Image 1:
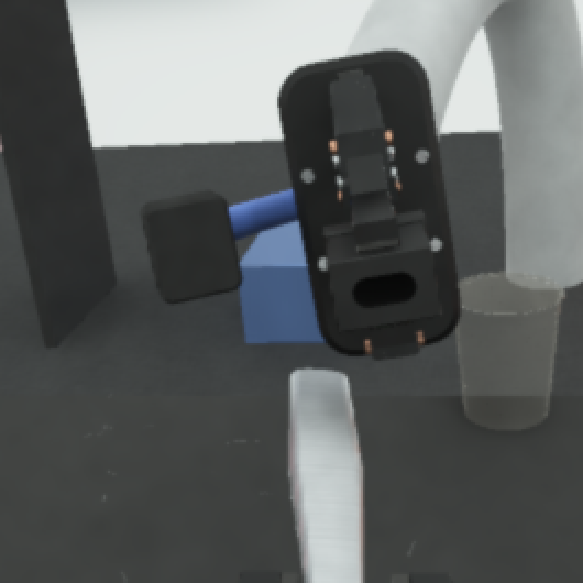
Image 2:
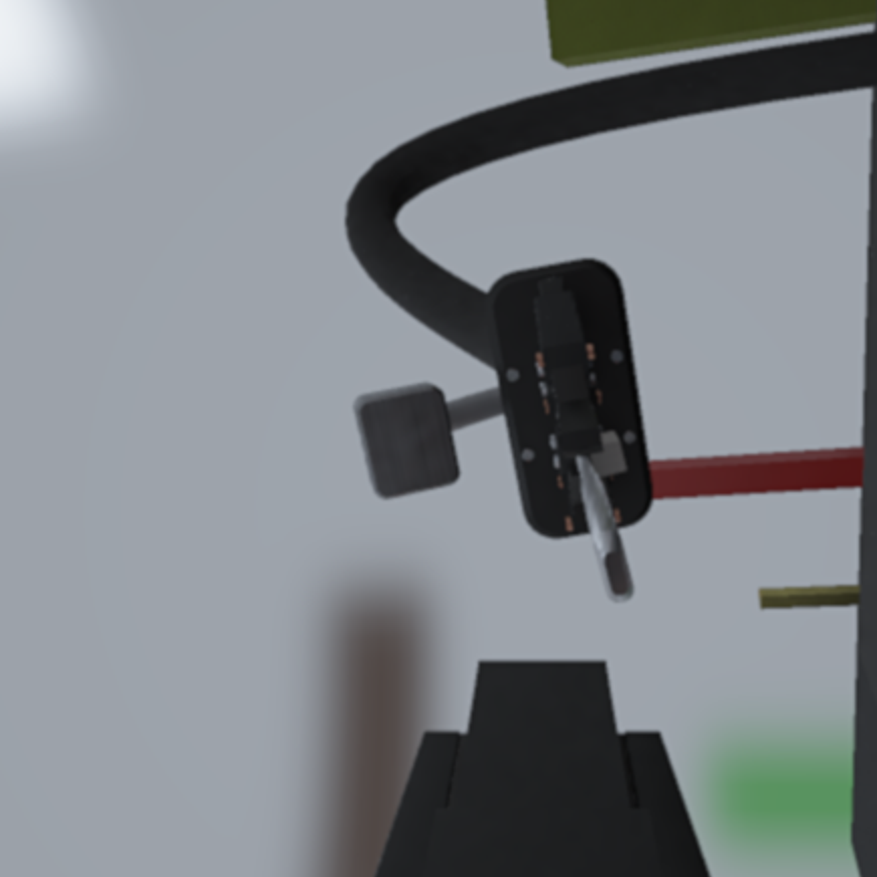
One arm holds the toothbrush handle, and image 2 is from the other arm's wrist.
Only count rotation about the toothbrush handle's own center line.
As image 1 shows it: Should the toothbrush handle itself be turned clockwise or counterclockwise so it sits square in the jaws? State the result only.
counterclockwise
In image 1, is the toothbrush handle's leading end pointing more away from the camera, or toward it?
away
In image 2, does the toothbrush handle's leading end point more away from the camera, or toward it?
toward
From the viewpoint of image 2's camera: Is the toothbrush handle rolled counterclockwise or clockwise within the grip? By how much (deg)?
counterclockwise, 5.1°
